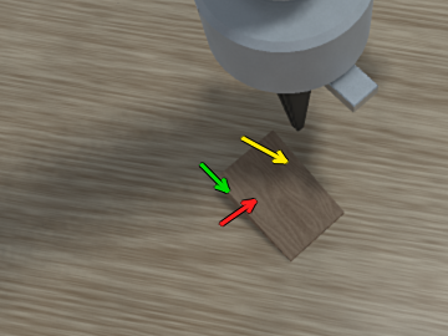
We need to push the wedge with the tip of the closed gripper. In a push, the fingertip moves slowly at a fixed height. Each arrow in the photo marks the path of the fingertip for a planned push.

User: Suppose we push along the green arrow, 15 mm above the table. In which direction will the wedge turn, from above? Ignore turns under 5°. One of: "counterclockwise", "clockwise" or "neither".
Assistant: counterclockwise
